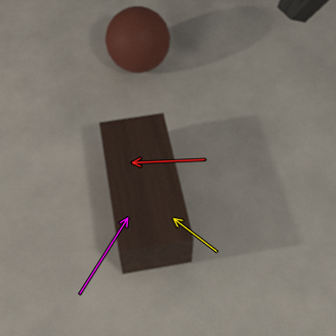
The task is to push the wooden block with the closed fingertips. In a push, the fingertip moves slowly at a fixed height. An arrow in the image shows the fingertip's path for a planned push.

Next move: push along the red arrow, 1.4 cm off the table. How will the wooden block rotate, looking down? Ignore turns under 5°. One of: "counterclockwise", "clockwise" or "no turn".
counterclockwise
